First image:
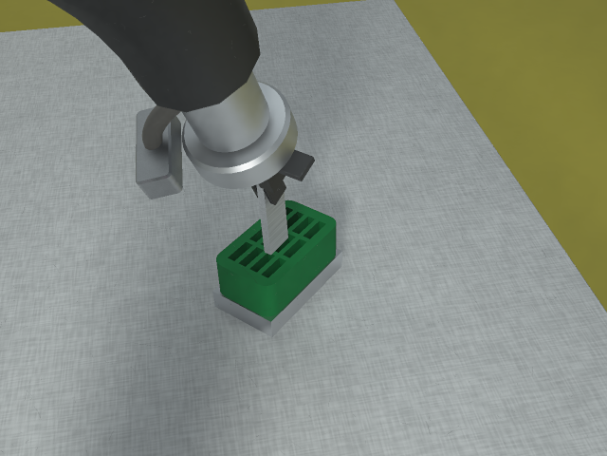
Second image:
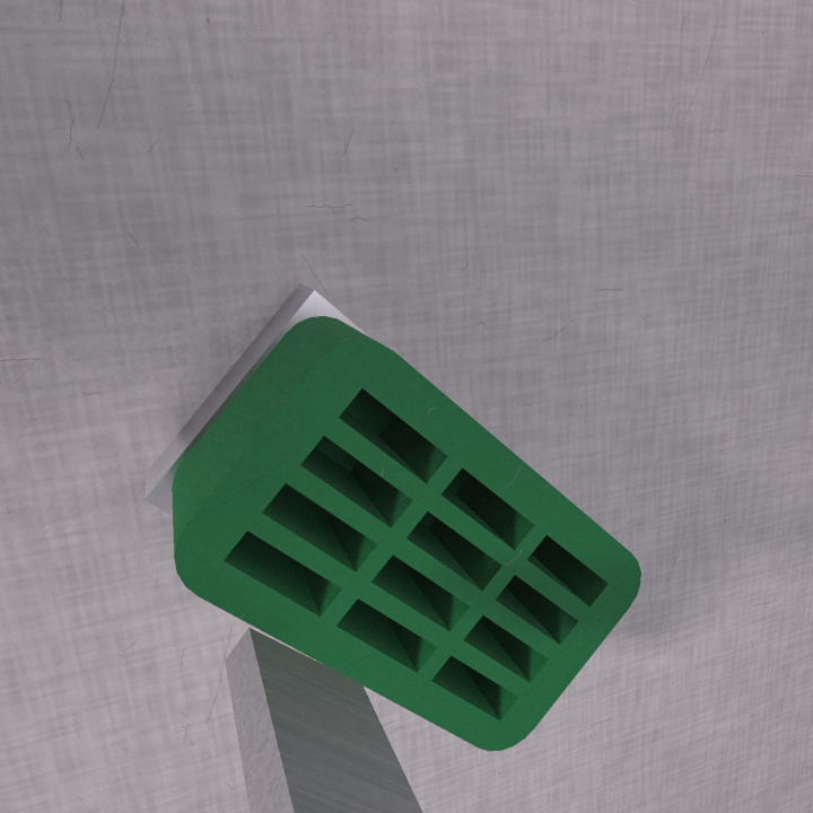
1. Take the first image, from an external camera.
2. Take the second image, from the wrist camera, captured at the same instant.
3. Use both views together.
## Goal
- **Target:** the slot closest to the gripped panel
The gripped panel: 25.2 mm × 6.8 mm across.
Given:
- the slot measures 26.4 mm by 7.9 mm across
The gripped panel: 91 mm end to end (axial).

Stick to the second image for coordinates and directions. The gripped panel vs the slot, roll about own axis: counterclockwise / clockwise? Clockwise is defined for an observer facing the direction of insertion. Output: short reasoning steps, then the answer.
Across its tip, its midline runs from (284, 687) to (307, 656)
Matched to the slot, that would run from (284, 687) to (308, 656)
So it's rolled about 2° counterclockwise
So: counterclockwise

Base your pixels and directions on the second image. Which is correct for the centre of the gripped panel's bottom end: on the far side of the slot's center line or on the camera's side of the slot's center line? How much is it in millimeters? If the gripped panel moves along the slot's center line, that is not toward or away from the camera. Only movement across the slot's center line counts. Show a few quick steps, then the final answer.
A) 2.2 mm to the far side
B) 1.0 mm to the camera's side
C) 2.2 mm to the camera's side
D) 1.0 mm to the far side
The second image: tip at (296, 672), slot at (285, 575)
The first image: tip at (276, 245), slot at (273, 267)
Let g be the gap along the axis, d the offset away from the second image's camera, and s the offset to the right in the second image
s ≈ -3.5 mm
In the second image it looks 16.3 mm out along the axis: 0.51 g + 0.86 d + 0.02 s = 16.3
In the first image it looks 18.8 mm out along the axis: 0.73 g + 0.17 d + 0.66 s = 18.8
Solving: g = 28.4 mm, d = 2.2 mm
So: A

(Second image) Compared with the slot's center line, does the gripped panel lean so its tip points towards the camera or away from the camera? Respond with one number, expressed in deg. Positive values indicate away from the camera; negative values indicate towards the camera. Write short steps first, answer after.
If it were straight, the gripped panel would be seen about 38° from end-on
It's seen about 36° from end-on
Its back end leans 38 - 36 = 2° towards the camera, so its tip points away from the camera
So: 2

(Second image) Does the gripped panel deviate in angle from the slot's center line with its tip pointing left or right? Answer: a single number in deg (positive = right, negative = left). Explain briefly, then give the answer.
Tip at (296, 672)
30 mm back along its center line: (339, 801)
If it were straight, that would be at (336, 808)
The difference has a component of 4.6 px right
At about 7.76 px/mm, that's 4.6 / 7.76 = 0.6 mm
Its back end leans asin(0.6 / 30) = 1° that way, so its tip points left
So: -1
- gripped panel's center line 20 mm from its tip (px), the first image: (274, 226)
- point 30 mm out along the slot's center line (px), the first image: (272, 241)
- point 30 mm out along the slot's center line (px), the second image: (313, 659)
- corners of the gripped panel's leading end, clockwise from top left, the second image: (248, 626), (361, 683), (340, 713), (224, 659)
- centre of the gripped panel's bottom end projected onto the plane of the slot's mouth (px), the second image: (272, 591)
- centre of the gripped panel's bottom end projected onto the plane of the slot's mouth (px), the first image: (277, 269)

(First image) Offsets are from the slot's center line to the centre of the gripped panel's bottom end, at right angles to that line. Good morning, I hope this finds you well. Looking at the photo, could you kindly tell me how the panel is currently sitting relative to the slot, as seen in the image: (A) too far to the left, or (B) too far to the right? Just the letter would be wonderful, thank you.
B

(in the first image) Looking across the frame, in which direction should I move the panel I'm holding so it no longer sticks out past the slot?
To the left.
